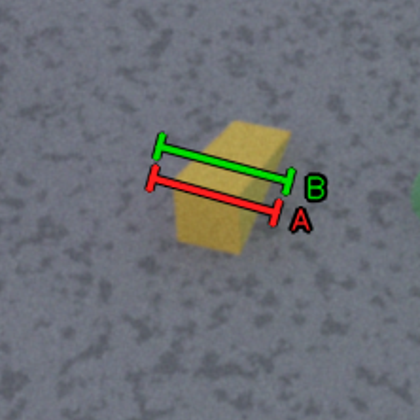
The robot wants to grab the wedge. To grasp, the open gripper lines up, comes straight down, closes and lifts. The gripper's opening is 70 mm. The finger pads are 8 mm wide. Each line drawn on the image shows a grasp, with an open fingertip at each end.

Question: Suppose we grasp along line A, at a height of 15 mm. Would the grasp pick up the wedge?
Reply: Yes.
